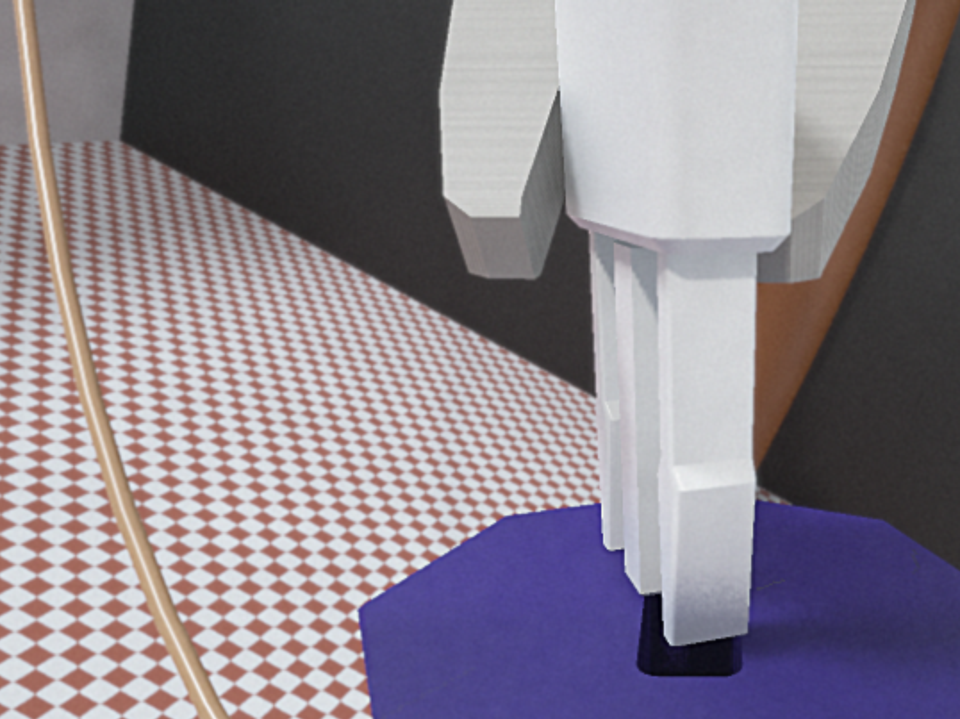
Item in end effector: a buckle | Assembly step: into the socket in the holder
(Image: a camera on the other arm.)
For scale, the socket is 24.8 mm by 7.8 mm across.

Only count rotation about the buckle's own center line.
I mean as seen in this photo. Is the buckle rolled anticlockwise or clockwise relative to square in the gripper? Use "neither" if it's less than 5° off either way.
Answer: Anticlockwise
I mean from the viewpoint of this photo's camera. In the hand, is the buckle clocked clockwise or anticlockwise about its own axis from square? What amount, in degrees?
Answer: 26.3° anticlockwise
